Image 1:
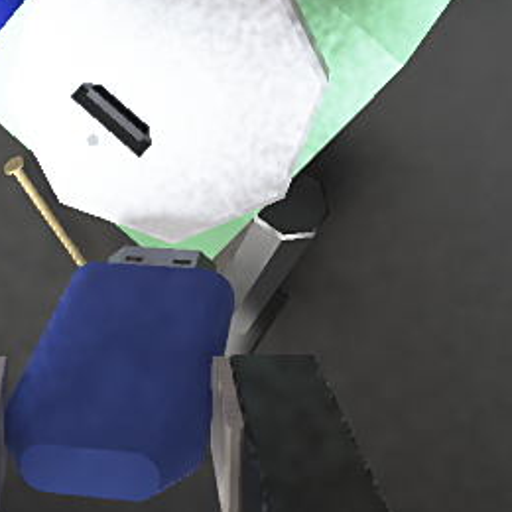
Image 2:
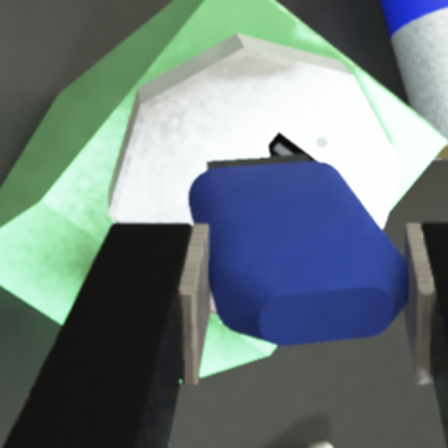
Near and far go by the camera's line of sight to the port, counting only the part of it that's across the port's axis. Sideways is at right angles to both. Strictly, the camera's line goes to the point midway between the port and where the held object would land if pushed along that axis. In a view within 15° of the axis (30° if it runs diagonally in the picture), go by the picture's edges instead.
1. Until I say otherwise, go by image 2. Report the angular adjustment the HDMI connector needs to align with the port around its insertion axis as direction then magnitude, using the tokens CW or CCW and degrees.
CW 40.4

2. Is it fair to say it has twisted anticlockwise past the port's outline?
Yes

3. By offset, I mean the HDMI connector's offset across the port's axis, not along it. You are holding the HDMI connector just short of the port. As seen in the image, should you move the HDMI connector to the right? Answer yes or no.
Yes

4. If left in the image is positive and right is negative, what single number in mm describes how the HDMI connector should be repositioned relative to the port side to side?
-7 mm

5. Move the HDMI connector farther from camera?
Yes

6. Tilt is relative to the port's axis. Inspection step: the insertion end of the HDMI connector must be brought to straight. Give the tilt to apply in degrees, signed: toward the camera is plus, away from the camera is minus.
2.7°

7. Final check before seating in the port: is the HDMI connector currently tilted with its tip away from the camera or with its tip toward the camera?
It is tilted with its tip 2.7° away from the camera.
